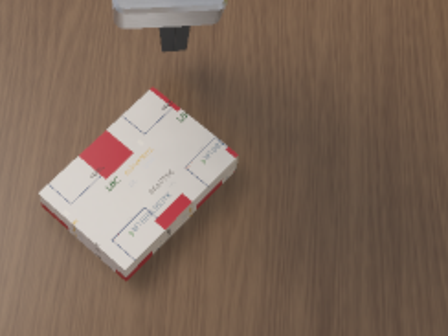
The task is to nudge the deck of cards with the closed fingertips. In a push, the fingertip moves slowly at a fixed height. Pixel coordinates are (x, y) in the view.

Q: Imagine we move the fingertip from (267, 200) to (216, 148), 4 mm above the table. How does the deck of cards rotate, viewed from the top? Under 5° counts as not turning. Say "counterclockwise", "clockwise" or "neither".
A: counterclockwise
